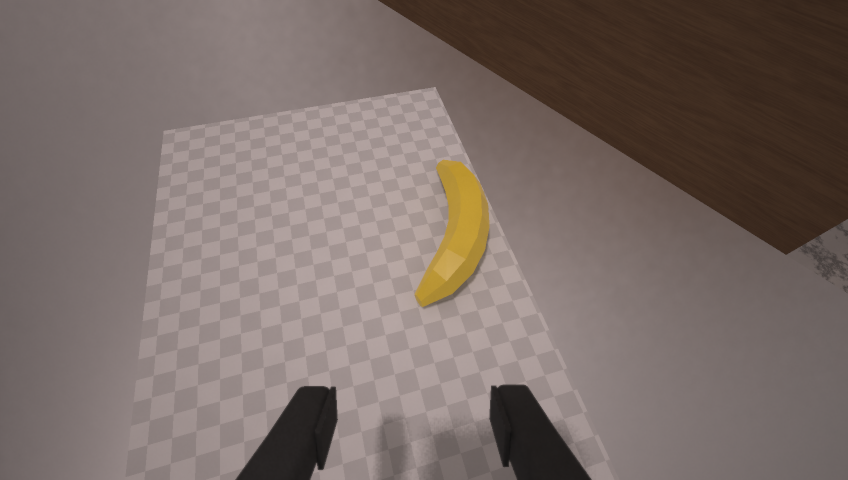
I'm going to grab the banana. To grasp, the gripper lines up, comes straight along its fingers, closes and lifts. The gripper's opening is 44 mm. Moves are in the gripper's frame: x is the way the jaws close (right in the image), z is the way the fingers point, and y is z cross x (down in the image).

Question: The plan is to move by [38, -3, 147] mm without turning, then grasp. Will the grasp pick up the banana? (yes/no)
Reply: no

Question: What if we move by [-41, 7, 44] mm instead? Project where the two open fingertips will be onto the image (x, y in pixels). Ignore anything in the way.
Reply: [258, 348] and [368, 347]

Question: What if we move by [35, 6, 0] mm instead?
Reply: [457, 418] and [606, 416]
